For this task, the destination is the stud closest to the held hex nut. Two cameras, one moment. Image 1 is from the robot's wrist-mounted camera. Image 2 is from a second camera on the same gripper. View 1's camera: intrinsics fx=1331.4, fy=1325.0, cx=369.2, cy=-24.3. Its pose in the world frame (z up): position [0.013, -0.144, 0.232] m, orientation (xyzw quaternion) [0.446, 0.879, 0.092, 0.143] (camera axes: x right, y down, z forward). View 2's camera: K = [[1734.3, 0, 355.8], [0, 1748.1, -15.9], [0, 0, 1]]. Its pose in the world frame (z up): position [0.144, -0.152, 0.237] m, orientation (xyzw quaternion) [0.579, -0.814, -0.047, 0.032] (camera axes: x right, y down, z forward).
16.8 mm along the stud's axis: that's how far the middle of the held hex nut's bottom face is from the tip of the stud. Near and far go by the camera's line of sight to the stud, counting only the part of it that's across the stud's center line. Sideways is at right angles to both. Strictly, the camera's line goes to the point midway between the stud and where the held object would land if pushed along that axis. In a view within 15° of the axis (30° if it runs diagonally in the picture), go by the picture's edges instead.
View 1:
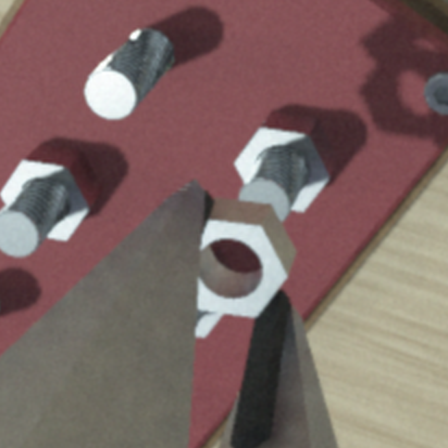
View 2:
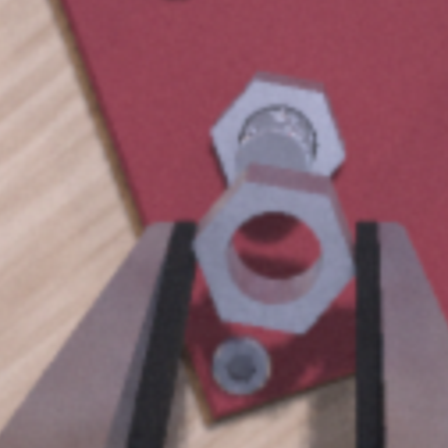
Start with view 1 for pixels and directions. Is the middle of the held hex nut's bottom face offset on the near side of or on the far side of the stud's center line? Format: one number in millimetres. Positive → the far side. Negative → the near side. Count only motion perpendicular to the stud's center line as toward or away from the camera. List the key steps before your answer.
View 1: leading end at (241, 243), stud at (263, 203)
View 2: leading end at (278, 235), stud at (272, 167)
Let g be the gap along the axis, d the offset away from view 1's camera, and s the offset to the right in view 1
s ≈ -0.1 mm
In view 1 it looks 5.9 mm out along the axis: 0.5 g + 0.86 d = 5.9
In view 2 it looks 5.9 mm out along the axis: 0.22 g - 0.74 d + 0.63 s = 5.9
Solving: g = 17.0 mm, d = -3.0 mm
Answer: -3.0
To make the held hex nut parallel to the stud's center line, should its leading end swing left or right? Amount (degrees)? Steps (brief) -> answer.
Leading end at (241, 243)
10 mm back along its center line: (223, 281)
If it were straight, that would be at (220, 282)
The difference has a component of 2.2 px right
At about 8.07 px/mm, that's 2.2 / 8.07 = 0.3 mm
Its rear end leans asin(0.3 / 10) = 2° that way, so its leading end points left
Answer: 2 degrees right
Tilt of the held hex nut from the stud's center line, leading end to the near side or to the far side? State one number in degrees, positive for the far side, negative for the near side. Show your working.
Leading end at (241, 243)
10 mm back along its center line: (223, 281)
If it were straight, that would be at (220, 282)
The difference has a component of 2.7 px to the near side
At about 6.89 px/mm, that's 2.7 / 6.89 = 0.4 mm
Its rear end leans asin(0.4 / 10) = 2° that way, so its leading end points to the far side
Answer: +2
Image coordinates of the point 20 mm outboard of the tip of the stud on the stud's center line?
(226, 273)
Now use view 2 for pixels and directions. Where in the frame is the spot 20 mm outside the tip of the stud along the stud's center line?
(261, 215)
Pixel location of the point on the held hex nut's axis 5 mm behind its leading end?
(275, 252)
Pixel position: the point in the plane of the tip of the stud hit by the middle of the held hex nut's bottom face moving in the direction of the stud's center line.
(286, 192)
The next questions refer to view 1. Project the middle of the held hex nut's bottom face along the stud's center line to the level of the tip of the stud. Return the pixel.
(272, 187)
